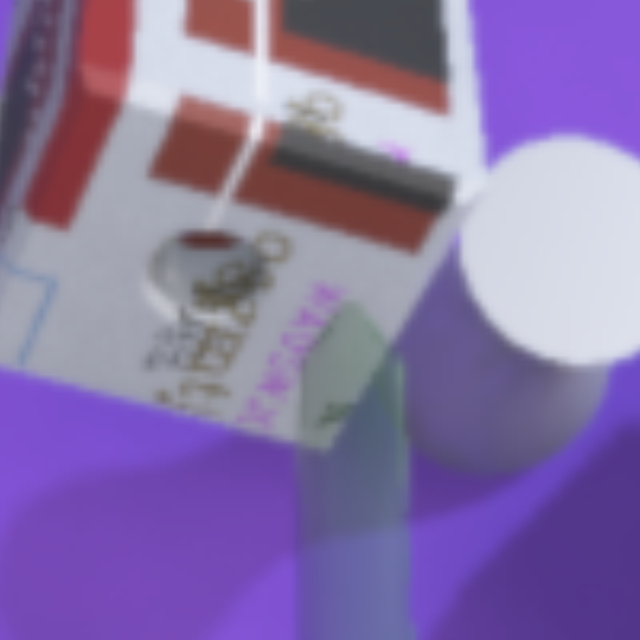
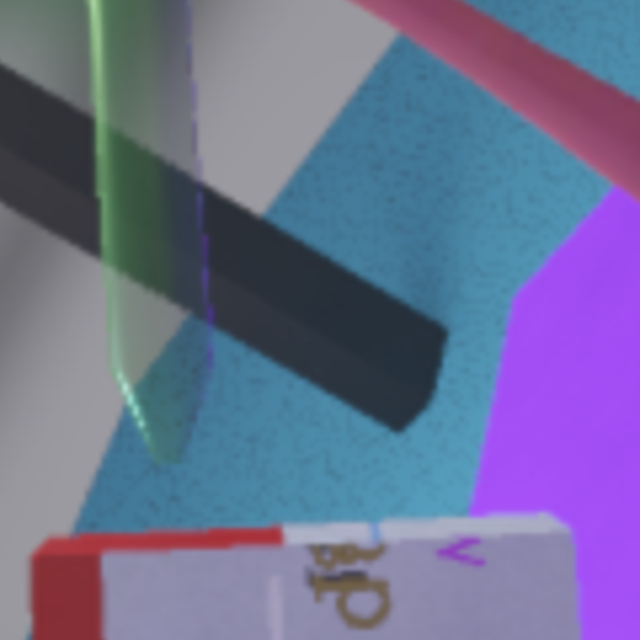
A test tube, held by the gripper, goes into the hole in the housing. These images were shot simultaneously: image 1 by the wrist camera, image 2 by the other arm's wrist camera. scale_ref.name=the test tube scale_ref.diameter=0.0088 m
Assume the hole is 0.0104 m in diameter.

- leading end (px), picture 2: (168, 463)
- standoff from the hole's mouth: 8.4 mm
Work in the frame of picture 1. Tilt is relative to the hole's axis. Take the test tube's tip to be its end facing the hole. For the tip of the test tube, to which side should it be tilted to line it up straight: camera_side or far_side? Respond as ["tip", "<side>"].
["tip", "camera_side"]
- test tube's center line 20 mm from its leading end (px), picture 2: (153, 234)
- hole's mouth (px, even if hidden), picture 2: (280, 546)
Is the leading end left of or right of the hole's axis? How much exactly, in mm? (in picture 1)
13.0 mm right
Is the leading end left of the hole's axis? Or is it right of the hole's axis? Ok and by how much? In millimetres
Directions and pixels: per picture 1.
13.0 mm right
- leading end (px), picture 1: (350, 310)
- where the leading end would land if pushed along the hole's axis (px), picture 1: (348, 247)
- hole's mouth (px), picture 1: (206, 278)
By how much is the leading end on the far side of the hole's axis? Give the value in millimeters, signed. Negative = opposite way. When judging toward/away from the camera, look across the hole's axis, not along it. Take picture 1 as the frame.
-3.9
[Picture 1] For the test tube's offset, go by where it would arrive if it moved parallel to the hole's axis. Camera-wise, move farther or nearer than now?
Farther
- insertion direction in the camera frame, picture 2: [0.05, 0.98, -0.18]
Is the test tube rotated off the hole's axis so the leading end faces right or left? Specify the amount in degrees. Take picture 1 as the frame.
1 degree right
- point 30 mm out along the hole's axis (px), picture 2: (261, 179)
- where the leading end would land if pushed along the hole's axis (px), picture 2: (173, 562)
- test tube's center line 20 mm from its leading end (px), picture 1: (352, 473)
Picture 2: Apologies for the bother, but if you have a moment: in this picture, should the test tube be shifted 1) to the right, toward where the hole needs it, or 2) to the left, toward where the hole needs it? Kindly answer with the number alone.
1
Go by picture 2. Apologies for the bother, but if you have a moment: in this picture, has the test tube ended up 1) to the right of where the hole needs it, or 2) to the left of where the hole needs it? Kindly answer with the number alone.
2
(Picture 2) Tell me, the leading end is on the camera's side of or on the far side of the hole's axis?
far side
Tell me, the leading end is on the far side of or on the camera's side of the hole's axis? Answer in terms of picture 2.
far side
